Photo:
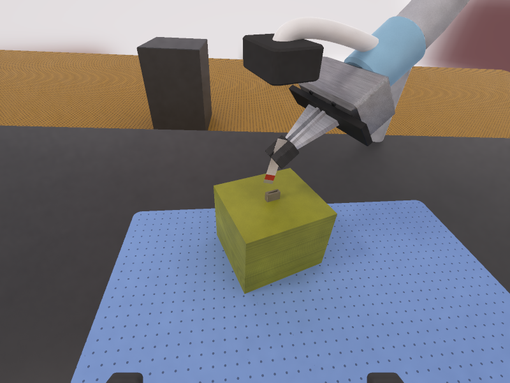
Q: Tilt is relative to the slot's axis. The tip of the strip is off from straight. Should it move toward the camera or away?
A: away
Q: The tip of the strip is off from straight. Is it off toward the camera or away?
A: toward
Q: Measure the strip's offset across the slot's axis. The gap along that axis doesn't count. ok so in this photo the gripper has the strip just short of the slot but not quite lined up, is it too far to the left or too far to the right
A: too far to the left
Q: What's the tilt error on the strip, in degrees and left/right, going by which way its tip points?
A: 11.9° left
